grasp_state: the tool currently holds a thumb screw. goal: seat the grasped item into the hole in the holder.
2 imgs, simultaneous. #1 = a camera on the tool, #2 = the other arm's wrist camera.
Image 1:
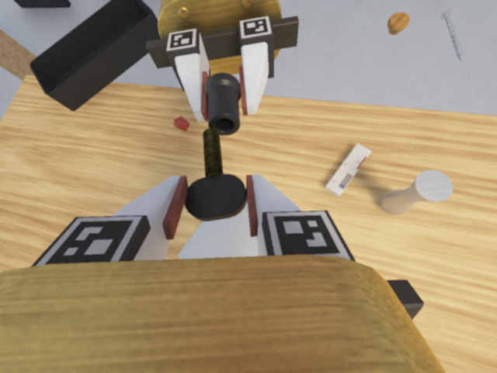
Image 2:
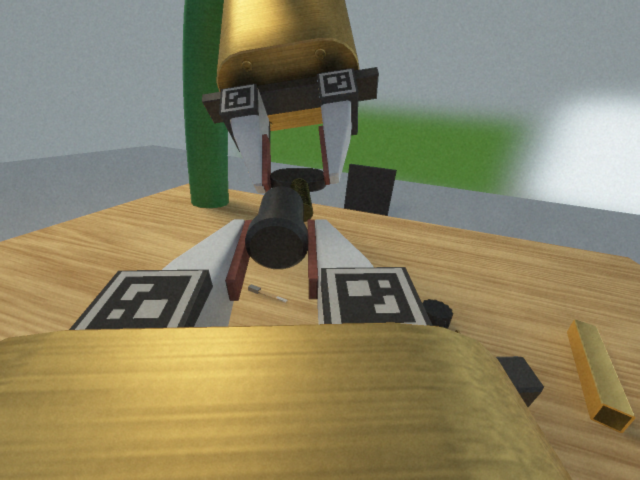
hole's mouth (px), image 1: (224, 126)
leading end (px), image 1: (211, 133)
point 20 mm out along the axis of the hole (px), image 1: (225, 163)
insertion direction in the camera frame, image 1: [-0.07, -0.90, 0.43]
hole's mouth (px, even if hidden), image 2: (282, 205)
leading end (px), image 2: (302, 213)
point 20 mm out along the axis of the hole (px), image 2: (285, 182)
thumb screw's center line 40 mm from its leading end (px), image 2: (297, 173)
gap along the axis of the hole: 0.4 mm
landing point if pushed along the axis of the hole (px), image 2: (302, 213)
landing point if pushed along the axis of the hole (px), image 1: (211, 132)
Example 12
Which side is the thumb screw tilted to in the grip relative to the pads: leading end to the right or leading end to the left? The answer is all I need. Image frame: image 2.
right
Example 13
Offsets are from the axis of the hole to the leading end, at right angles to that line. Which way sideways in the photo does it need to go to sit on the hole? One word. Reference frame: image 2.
left
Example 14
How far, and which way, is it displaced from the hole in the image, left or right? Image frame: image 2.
7.3 mm right
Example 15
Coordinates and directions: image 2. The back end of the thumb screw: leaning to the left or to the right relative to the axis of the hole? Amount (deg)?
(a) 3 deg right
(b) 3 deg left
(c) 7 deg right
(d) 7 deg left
b
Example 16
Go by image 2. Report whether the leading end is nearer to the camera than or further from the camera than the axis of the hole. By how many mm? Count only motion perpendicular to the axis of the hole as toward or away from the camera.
further, 2.7 mm
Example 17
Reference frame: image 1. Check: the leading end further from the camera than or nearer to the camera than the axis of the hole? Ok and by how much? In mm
further, 4.9 mm
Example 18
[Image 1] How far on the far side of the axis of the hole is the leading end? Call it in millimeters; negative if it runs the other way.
4.9
